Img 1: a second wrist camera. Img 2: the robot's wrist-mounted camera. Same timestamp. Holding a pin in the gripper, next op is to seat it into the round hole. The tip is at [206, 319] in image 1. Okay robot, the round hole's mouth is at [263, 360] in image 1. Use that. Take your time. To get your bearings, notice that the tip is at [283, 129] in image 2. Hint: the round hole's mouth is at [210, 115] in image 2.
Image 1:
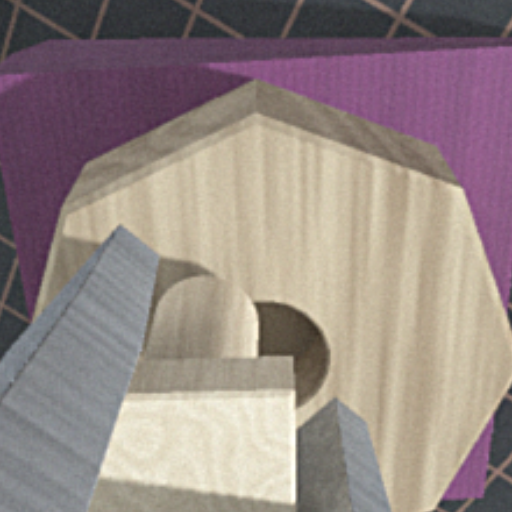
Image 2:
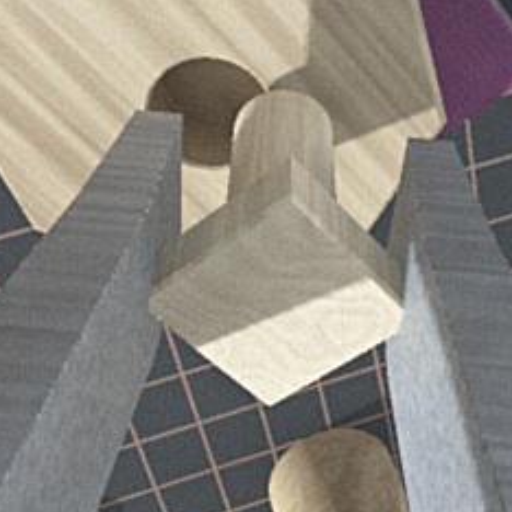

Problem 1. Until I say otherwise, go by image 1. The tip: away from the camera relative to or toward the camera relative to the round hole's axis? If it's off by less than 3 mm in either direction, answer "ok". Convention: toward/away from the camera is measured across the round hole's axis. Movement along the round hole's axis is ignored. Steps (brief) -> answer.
Image 1: tip at [206, 319], round hole at [263, 360]
Image 2: tip at [283, 129], round hole at [210, 115]
Let g be the gap along the axis, d the offset away from image 1's camera, and s the offset to the right in image 1
s ≈ -8.1 mm
In image 1 it looks -5.6 mm out along the axis: 0.48 g + 0.88 d + 0.06 s = -5.6
In image 2 it looks -0.2 mm out along the axis: 0.5 g - 0.58 d + 0.64 s = -0.2
Solving: g = 2.0 mm, d = -6.9 mm
=> Toward

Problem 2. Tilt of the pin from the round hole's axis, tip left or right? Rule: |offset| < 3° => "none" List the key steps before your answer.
Tip at [206, 319]
30 mm back along its center line: [191, 442]
If it were straight, that would be at [193, 443]
The difference has a component of 1.7 px left
At about 9.39 px/mm, that's 1.7 / 9.39 = 0.2 mm
Its rear end leans asin(0.2 / 30) = 0° that way
=> none
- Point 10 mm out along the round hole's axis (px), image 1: [263, 397]
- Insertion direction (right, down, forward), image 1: [0.05, -0.53, 0.84]
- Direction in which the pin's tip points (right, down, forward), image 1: [0.05, -0.53, 0.85]
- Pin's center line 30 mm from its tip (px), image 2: [280, 262]
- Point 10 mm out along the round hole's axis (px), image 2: [203, 152]
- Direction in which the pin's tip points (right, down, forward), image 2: [-0.01, -0.60, 0.80]
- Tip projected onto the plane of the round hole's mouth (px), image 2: [283, 122]
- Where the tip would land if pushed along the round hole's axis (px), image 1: [207, 313]
